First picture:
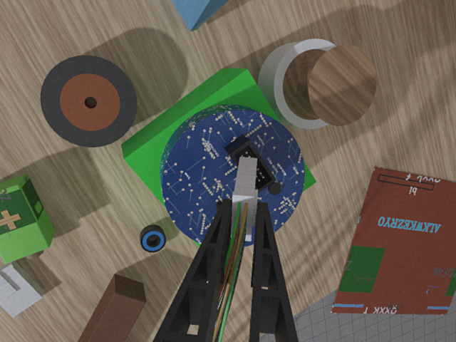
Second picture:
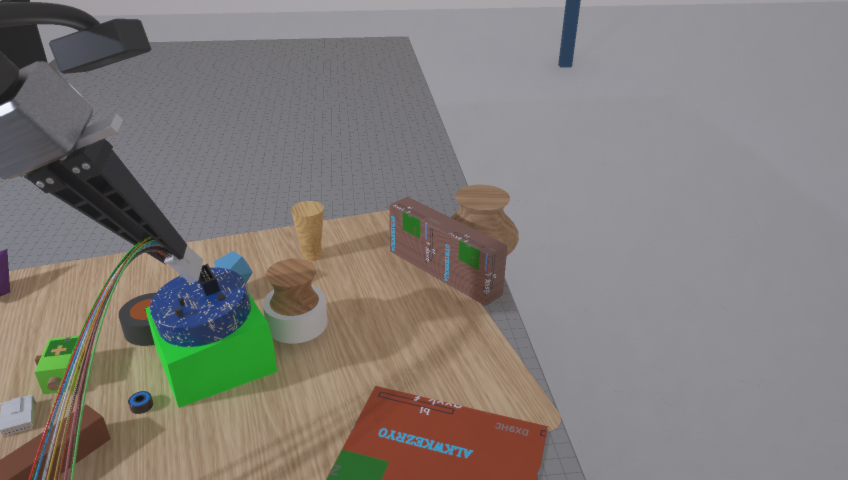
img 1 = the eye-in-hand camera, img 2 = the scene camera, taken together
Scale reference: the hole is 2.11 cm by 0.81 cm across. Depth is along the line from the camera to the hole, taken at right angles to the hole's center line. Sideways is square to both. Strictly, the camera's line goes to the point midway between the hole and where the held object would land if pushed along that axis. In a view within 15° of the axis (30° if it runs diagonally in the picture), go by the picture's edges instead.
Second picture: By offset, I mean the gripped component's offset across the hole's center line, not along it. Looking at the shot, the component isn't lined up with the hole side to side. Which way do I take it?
Right
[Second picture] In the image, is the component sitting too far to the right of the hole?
No
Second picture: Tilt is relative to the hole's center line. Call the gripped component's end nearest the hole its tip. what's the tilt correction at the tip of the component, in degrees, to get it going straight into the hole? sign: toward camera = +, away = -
+4.0°
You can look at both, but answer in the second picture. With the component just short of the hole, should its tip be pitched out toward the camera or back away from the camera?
Out toward the camera
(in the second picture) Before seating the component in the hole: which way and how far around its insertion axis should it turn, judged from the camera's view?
counterclockwise 34.5°
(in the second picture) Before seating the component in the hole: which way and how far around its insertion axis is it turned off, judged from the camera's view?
clockwise 34.5°
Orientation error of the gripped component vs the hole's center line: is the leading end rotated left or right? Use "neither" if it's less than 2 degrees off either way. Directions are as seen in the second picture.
right
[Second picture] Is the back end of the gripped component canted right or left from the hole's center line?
left
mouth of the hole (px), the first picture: [253, 167]
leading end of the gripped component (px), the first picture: [247, 176]
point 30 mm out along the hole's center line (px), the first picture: [276, 190]
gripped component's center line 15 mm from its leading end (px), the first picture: [244, 196]
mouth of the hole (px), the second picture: [204, 273]
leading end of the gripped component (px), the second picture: [197, 271]
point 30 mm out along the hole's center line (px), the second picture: [194, 241]
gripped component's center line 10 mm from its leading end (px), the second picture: [188, 264]
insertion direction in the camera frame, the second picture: [0.08, 0.82, 0.56]
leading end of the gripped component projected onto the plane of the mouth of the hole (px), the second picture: [198, 275]
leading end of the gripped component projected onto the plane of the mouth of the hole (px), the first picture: [245, 174]
